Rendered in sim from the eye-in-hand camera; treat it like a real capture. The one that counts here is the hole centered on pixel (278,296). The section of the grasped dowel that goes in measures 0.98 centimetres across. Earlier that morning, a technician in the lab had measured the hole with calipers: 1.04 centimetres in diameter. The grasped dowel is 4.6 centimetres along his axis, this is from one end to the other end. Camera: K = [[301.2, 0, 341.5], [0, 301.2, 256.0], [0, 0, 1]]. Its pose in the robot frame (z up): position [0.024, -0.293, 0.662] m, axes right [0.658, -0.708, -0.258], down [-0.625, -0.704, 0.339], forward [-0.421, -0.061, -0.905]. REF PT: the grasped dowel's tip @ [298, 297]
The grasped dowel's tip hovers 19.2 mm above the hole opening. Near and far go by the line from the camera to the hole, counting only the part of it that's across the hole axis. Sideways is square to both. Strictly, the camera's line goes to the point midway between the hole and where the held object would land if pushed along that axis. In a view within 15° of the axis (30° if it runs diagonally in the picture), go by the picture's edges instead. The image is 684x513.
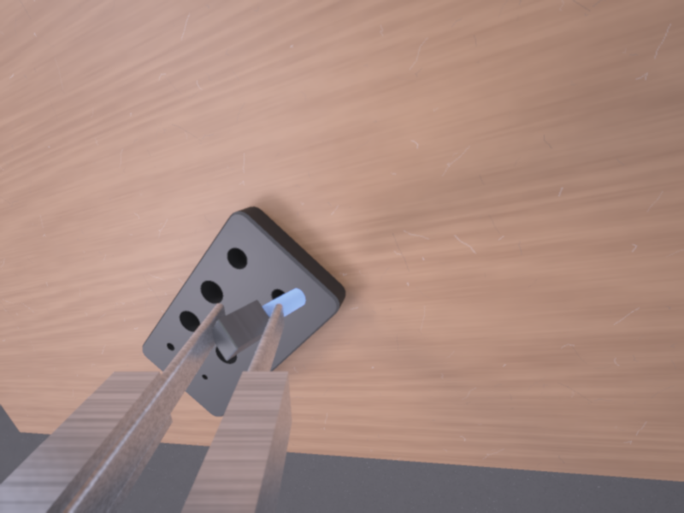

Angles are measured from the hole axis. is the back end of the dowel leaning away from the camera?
yes
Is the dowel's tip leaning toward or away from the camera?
It's leaning toward the camera.
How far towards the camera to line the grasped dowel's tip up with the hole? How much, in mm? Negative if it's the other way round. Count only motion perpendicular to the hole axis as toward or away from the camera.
-23.9
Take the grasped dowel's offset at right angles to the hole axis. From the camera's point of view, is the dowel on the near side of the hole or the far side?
The near side.
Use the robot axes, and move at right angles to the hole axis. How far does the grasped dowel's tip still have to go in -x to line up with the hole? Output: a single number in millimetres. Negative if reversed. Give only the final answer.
24.2
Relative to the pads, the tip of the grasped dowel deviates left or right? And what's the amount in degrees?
Right, 35.6 degrees
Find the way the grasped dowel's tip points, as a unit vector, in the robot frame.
[0.25, -0.25, -0.94]
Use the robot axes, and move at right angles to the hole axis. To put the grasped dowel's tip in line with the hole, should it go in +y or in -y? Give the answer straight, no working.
+y
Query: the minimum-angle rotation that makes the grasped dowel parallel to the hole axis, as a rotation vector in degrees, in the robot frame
[15, 14, 0]
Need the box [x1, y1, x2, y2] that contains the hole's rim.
[271, 289, 286, 304]
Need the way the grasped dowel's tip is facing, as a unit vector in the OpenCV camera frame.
[0.58, -0.29, 0.76]
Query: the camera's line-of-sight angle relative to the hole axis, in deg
38.6 degrees
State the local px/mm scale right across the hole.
1.6
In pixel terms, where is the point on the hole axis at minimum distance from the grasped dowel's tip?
[263, 312]
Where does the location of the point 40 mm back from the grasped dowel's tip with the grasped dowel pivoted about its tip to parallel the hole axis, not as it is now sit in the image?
[261, 341]
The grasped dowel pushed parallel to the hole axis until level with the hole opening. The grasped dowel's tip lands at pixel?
[311, 282]
